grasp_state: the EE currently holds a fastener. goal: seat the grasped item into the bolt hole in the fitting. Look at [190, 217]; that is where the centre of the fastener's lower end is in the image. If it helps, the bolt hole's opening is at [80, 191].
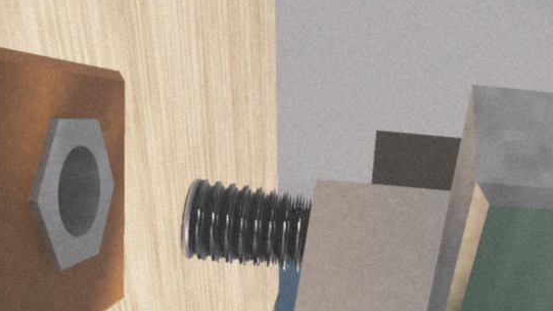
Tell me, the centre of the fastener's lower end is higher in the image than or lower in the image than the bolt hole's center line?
Lower

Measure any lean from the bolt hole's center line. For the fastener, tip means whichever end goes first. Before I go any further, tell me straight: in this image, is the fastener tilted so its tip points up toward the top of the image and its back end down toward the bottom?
Yes

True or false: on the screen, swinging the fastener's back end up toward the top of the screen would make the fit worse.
False

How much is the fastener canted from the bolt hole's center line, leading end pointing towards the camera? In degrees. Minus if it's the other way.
4.4

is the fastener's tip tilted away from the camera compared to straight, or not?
no

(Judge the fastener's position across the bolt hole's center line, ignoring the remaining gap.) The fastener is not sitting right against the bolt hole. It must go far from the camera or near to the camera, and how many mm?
Far from the camera, by 5 mm.

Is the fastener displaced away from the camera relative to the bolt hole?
No

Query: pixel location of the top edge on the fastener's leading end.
[195, 177]

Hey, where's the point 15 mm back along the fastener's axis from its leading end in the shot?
[297, 232]

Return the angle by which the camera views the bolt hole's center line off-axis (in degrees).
66.1 degrees

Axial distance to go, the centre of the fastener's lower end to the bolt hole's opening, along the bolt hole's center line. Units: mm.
17 mm

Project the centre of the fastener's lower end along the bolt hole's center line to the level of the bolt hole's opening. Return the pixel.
[64, 207]

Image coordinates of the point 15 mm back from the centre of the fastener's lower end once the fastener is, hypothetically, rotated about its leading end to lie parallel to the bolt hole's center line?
[296, 226]

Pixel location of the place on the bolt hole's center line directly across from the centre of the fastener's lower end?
[200, 201]
